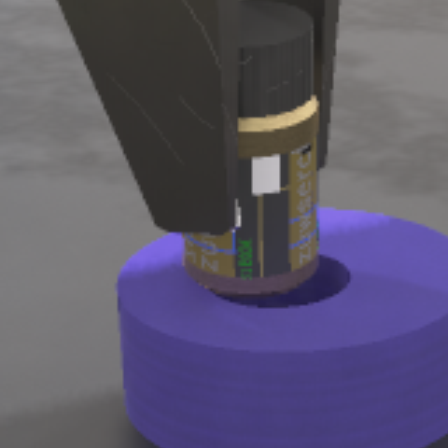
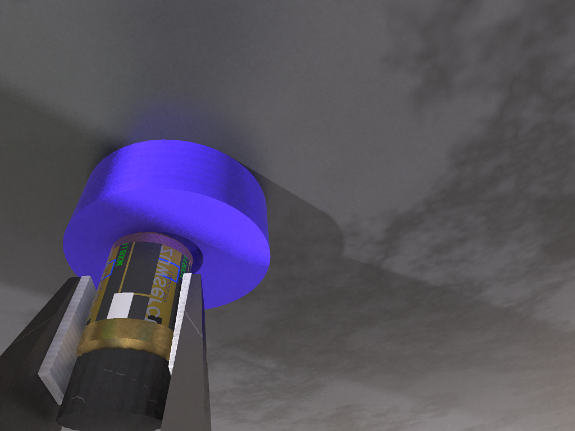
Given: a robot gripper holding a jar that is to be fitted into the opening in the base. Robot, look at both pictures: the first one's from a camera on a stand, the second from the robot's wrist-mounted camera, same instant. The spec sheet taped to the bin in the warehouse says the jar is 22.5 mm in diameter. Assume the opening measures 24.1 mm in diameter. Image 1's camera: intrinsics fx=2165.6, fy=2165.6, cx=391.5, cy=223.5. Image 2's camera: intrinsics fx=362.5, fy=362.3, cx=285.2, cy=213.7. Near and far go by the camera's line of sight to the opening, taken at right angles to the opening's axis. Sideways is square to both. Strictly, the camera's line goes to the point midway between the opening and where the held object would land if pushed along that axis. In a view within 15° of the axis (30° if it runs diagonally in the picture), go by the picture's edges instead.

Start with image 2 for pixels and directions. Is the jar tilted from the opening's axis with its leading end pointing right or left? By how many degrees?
2° right
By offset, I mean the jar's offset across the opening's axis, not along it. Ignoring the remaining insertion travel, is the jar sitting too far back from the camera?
No.
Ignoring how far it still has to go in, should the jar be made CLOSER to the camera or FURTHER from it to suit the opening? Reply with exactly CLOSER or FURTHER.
FURTHER
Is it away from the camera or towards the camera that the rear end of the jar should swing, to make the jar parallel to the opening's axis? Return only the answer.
Towards
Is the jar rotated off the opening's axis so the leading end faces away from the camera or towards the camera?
Towards
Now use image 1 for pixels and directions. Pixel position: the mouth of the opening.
[279, 278]
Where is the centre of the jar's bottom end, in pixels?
[251, 273]
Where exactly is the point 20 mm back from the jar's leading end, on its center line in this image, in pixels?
[249, 164]
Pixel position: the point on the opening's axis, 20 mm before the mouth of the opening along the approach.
[274, 166]
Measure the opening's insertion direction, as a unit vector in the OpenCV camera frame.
[0.02, 0.93, 0.37]
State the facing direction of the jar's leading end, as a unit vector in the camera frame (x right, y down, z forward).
[-0.01, 0.90, 0.44]
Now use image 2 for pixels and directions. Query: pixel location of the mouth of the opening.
[162, 258]
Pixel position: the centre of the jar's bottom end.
[154, 251]
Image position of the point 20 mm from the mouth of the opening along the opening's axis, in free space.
[152, 318]
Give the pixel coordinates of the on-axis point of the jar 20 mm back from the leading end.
[138, 315]
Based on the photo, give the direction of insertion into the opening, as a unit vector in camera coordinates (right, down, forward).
[-0.09, -0.71, 0.70]
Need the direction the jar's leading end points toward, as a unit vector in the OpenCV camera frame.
[-0.04, -0.75, 0.66]
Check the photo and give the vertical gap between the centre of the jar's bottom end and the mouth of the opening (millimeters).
1
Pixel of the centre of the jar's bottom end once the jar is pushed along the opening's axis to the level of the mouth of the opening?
[154, 249]
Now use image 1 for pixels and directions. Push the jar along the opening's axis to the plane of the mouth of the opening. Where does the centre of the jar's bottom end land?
[251, 277]
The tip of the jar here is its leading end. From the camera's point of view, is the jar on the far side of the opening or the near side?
The far side
